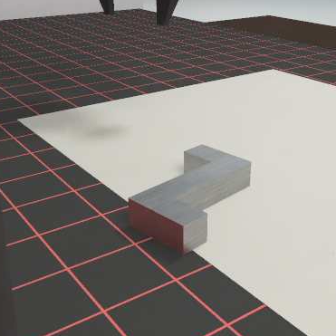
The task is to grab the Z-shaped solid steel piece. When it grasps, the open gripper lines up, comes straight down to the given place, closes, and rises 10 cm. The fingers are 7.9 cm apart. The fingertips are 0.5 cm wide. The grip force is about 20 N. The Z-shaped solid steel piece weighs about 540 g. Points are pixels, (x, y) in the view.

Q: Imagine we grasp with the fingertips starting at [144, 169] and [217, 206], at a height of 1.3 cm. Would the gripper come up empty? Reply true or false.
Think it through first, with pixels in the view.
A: Way in: clear.
The fingers overlap it by 0.8 cm from their tips.
Width at the pads: 2.0 cm
Once gripped, the pads press on it head-on.
Weight: about 540 g
Center of mass: [194, 191], 0.6 cm horizontally from the middle of where it's gripped
The pads can hold that.
Answer: false
